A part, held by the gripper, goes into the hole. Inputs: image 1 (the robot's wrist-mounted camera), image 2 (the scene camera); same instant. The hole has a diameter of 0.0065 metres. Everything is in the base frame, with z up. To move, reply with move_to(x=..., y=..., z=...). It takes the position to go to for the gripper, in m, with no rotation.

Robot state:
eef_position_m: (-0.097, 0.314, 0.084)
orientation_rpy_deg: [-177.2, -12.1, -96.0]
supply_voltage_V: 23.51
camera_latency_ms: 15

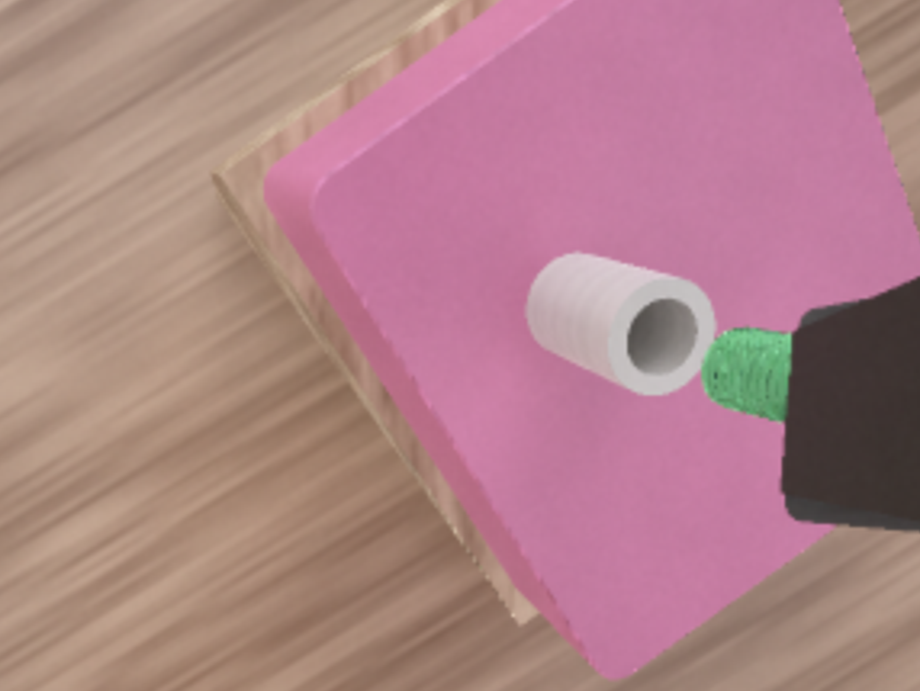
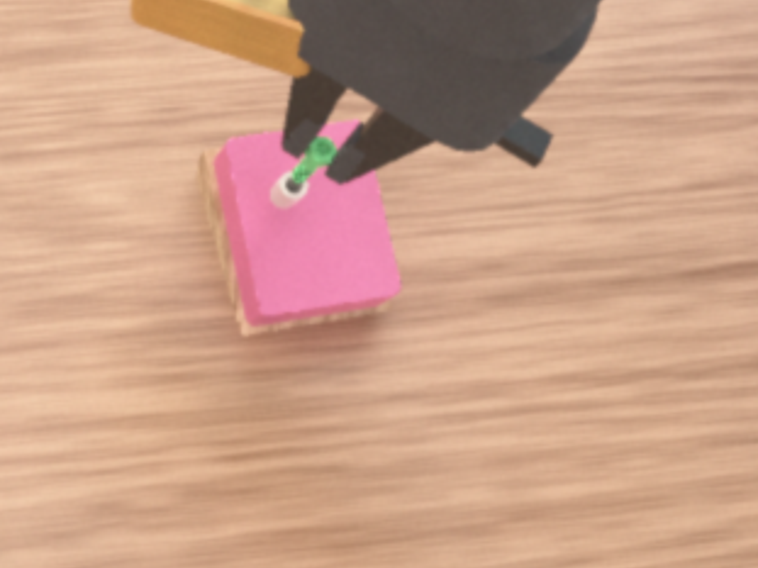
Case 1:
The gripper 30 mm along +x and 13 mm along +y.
move_to(x=-0.067, y=0.327, z=0.084)
